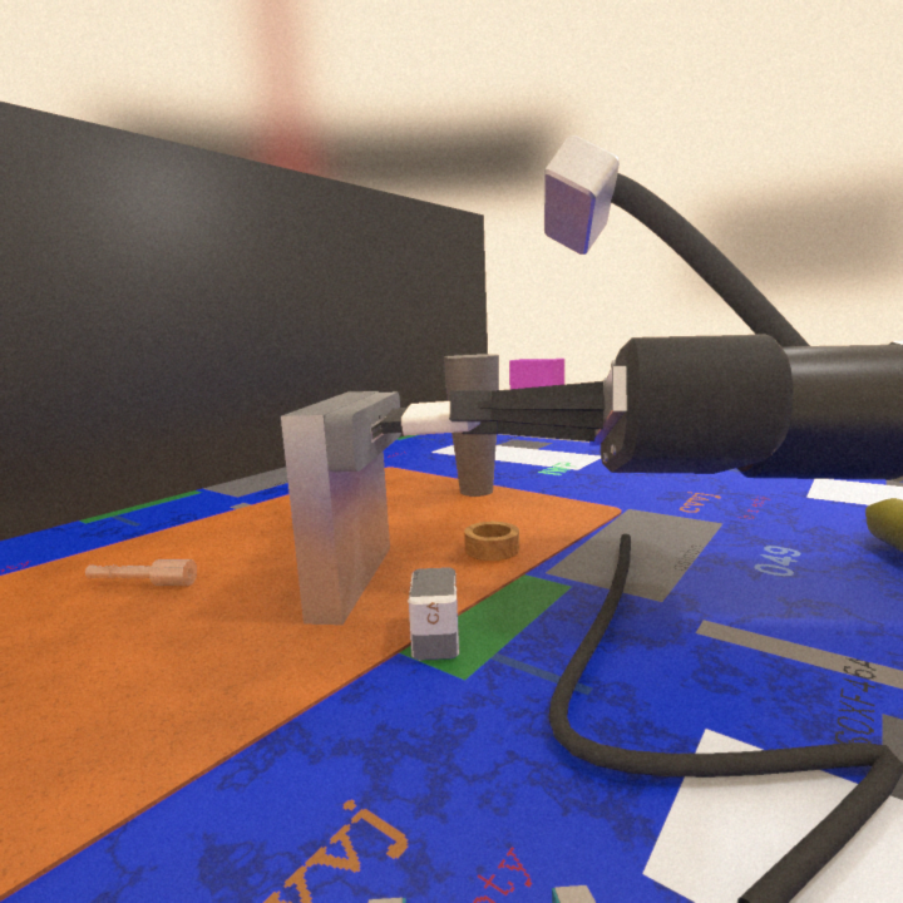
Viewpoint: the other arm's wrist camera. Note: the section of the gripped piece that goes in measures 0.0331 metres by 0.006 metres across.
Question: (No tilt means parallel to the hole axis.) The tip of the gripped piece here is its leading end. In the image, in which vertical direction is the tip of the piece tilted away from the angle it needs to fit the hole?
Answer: Down
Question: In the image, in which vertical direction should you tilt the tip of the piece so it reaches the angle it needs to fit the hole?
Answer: Up
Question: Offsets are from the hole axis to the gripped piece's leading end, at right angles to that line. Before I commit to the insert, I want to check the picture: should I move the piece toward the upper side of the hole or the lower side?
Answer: Move it toward the lower side in the picture.
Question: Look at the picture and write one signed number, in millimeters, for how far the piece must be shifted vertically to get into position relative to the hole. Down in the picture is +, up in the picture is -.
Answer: +4 mm
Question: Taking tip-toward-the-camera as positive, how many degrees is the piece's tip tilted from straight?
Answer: 2.6 degrees
